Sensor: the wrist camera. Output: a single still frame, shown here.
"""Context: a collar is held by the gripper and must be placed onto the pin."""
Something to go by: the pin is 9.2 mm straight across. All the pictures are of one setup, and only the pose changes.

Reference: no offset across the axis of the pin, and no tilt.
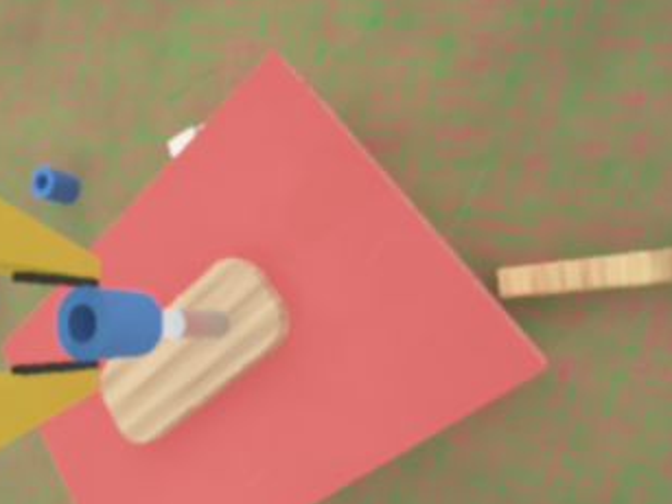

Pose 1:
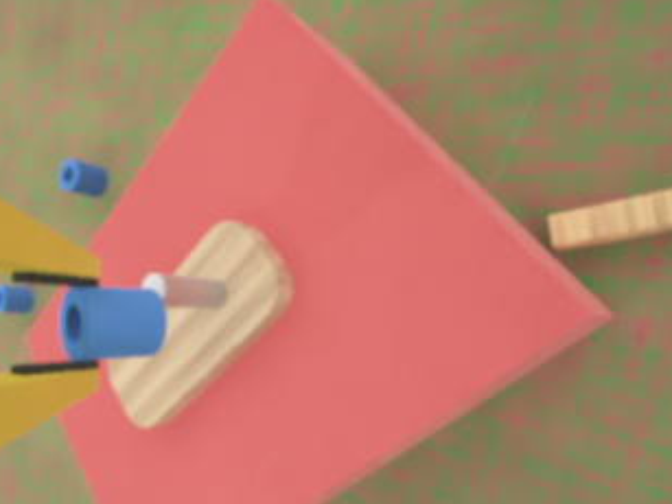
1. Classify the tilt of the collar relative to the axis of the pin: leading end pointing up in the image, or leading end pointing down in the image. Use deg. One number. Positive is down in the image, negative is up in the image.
-1
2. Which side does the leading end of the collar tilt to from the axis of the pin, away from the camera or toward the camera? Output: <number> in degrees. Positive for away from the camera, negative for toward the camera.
-13
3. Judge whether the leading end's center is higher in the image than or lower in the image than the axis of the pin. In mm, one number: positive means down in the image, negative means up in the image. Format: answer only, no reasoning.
8.7
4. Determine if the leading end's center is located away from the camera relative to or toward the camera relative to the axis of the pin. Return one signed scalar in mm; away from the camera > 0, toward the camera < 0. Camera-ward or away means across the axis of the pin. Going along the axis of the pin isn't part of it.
-3.8
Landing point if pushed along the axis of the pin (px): (162, 322)
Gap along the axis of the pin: 4.9 mm

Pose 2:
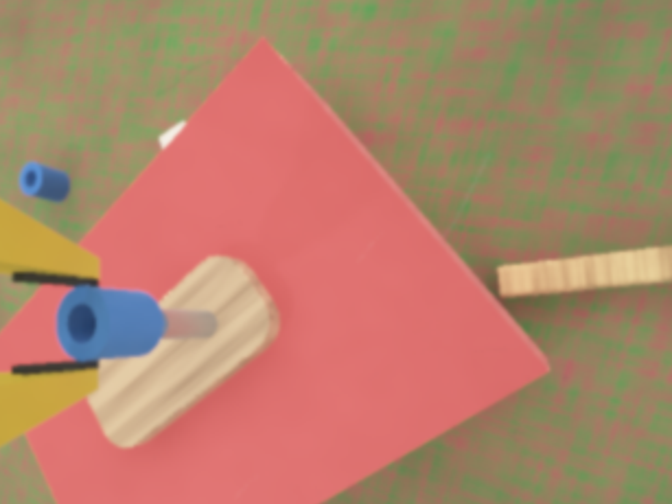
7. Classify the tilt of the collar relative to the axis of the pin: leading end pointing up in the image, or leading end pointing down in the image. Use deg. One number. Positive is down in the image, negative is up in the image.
0
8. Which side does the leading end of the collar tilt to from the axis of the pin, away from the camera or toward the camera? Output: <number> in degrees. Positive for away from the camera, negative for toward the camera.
0
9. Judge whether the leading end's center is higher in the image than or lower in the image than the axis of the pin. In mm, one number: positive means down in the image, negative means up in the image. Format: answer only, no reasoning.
-0.1
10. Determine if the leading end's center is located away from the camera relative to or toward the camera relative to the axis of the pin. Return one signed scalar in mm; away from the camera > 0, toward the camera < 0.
0.1
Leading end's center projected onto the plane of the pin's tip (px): (154, 323)
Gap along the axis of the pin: 7.8 mm

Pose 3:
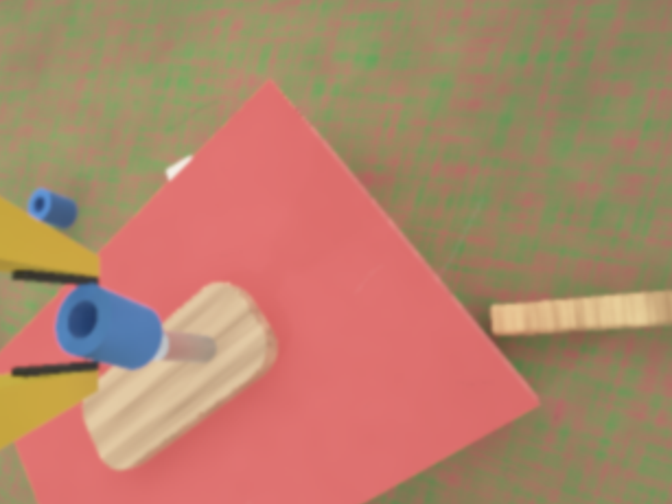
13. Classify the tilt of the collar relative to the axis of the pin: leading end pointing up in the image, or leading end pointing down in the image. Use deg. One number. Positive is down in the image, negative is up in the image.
8
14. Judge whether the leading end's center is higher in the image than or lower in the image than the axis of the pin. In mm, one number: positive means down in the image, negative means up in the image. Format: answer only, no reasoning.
-1.5
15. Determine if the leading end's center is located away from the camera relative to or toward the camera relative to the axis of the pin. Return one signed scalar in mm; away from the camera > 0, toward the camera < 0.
-1.5
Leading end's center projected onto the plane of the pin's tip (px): (160, 339)
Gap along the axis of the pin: 11.3 mm

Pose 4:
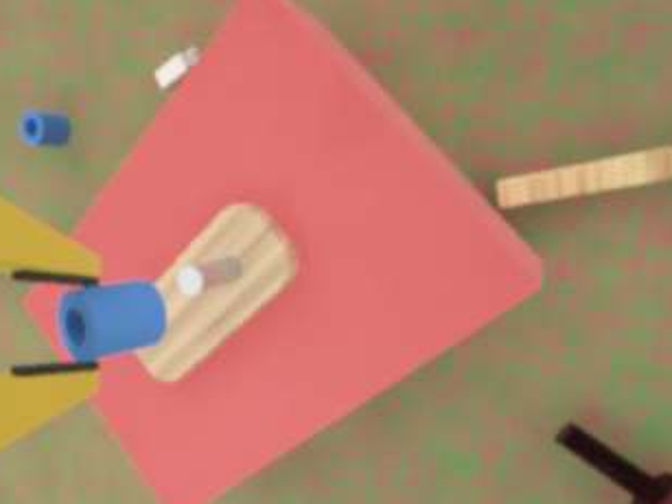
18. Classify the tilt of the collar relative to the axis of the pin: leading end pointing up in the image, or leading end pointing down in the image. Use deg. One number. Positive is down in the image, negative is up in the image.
5
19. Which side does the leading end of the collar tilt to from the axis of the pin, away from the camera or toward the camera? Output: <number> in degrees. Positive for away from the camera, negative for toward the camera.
-16
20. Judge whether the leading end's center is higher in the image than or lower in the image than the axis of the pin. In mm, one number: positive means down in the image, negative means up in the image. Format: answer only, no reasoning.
5.1
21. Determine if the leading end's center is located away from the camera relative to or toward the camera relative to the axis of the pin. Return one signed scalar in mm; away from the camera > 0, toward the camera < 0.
-4.7
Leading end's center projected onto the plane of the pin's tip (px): (206, 292)
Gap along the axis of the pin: 31.4 mm
